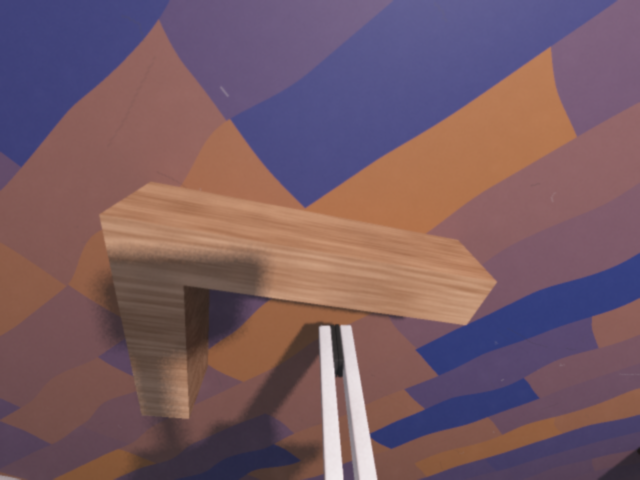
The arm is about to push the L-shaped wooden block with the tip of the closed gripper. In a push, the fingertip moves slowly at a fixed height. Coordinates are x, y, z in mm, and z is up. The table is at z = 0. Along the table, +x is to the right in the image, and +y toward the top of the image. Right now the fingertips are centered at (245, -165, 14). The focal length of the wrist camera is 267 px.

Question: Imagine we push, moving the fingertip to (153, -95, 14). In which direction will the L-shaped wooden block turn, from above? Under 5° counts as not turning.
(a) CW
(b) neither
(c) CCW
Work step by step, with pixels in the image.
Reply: The push goes from (334, 332) to (88, 207).
In the image, it goes mostly left.
The center of mass is at (249, 290).
The push's line passes through the center of mass.
Pushing left, through the center of mass, slides it with almost no turn.
Answer: b

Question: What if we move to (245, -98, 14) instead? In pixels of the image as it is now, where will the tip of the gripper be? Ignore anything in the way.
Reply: (339, 211)

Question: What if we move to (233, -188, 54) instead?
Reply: (311, 444)

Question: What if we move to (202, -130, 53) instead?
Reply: (210, 359)
